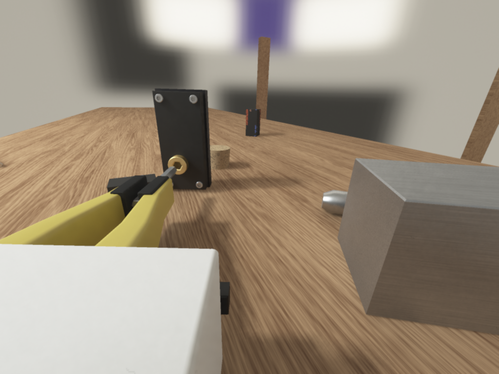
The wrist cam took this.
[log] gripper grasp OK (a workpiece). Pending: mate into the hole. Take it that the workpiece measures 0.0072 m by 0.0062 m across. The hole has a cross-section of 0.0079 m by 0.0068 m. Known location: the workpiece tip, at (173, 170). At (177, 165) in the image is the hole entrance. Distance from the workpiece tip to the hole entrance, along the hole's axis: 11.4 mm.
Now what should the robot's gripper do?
It's lined up and straight, so guide it straight in.
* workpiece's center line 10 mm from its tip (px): (169, 173)
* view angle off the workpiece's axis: 25.9°
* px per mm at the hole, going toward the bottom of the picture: 1.1
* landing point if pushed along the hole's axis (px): (177, 165)
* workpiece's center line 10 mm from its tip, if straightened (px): (168, 173)
